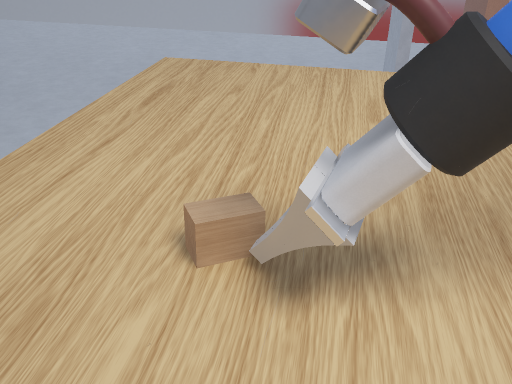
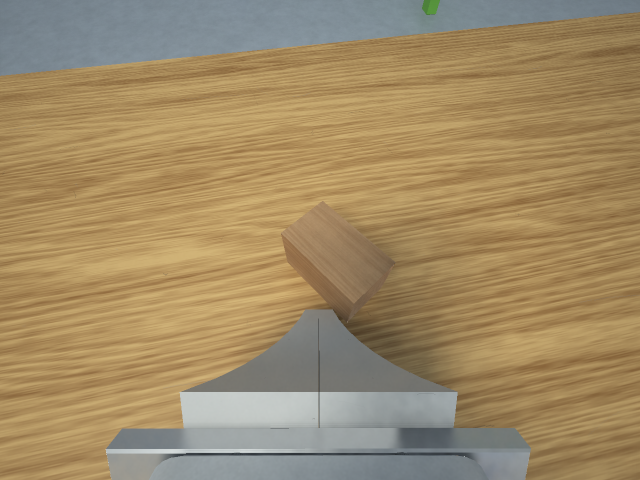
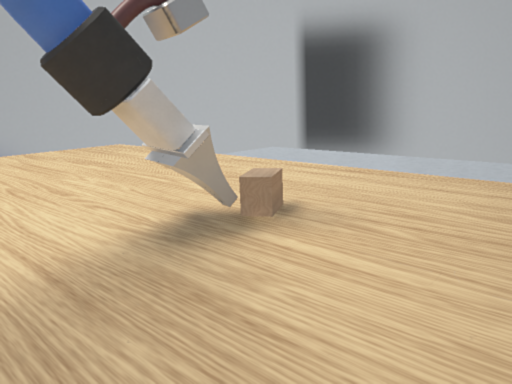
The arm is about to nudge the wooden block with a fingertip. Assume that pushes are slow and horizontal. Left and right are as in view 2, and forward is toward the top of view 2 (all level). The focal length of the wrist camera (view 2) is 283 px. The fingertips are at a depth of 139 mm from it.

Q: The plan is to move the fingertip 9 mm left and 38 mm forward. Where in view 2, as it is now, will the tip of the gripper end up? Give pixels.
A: (303, 250)

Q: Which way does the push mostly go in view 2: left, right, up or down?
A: up

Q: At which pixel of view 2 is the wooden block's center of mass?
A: (334, 262)

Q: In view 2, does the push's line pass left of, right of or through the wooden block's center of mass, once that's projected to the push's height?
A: Left of it

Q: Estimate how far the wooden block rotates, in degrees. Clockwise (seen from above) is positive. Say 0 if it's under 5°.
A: 20

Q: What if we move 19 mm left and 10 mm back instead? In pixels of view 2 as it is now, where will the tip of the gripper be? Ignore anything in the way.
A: (278, 340)

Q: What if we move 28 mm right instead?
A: (376, 319)

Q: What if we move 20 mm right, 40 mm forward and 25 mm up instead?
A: (361, 223)
